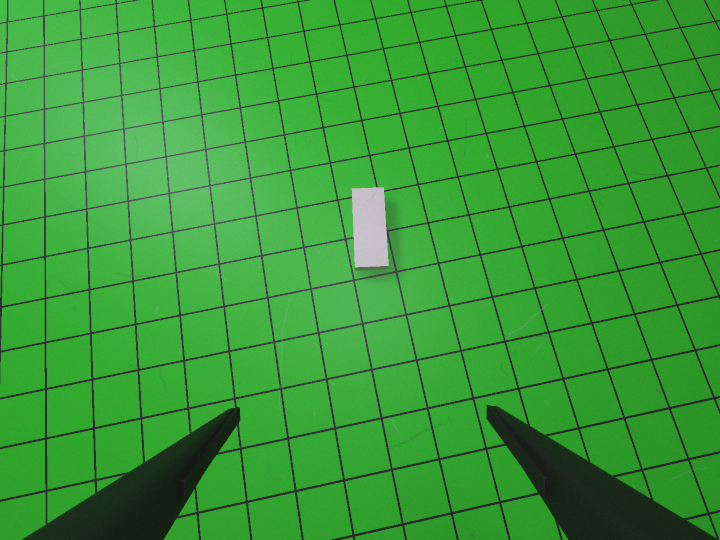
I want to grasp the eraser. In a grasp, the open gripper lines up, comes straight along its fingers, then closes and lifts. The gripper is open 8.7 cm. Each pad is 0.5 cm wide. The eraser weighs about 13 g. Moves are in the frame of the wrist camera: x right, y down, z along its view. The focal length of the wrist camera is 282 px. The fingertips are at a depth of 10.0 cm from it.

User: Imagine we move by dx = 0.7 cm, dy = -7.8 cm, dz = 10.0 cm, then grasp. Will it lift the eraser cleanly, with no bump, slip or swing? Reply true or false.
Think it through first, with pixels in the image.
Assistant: Open fingertips: (310, 232) and (433, 230)
Their height above the table: 0.7 cm
Way in: clear.
The fingers overlap it by 0.6 cm from their tips.
Width at the pads: 2.2 cm
Once gripped, the pads press on it head-on.
Weight: about 13 g
Center of mass: (369, 229)
The pads can hold that.
Answer: true

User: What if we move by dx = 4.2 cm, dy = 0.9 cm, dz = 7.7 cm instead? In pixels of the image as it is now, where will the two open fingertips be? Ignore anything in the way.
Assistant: (359, 365) and (498, 364)

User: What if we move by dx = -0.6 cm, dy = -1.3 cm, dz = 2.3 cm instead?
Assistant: (249, 355) and (447, 353)

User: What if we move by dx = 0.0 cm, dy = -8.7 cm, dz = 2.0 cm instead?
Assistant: (260, 184) and (465, 181)

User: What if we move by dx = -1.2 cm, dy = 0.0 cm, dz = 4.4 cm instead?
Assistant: (252, 369) and (423, 368)

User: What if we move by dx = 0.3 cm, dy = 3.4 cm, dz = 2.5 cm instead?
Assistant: (271, 462) and (467, 460)

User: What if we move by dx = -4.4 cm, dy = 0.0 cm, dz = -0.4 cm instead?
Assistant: (106, 419) and (362, 417)

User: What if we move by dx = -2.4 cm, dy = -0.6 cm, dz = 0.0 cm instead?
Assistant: (172, 396) and (418, 393)
